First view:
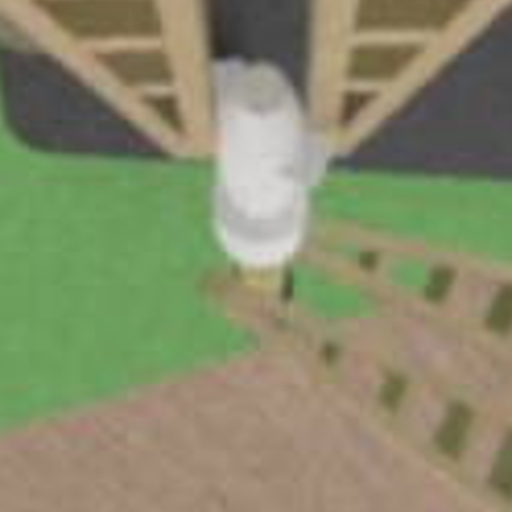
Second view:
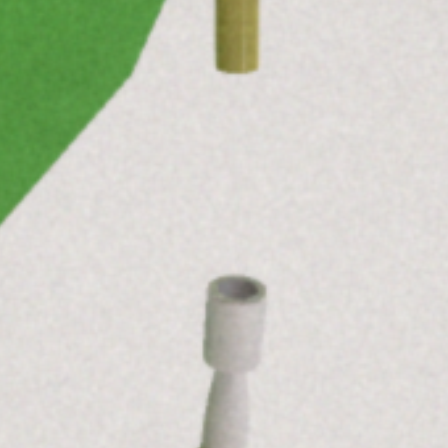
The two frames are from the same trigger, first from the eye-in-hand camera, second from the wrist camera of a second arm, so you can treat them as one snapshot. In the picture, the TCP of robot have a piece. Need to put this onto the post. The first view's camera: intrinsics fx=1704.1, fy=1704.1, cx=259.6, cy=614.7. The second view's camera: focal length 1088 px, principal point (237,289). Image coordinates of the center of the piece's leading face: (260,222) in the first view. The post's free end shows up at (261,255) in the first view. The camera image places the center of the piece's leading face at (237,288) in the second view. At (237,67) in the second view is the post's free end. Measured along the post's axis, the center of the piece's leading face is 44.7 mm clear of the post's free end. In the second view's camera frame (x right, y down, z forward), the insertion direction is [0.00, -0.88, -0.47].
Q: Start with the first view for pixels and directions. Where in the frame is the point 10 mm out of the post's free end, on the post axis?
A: (261,249)
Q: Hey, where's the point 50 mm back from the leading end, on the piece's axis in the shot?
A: (261,127)
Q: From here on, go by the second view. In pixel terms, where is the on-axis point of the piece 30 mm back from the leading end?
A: (227,412)
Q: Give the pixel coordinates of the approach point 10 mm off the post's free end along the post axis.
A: (237,121)
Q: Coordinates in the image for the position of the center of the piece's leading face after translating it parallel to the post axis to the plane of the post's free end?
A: (237,67)
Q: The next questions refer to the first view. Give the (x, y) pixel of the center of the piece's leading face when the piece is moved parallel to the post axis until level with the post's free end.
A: (261,256)
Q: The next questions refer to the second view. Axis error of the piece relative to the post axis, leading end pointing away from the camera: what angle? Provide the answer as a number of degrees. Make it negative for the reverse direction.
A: -1
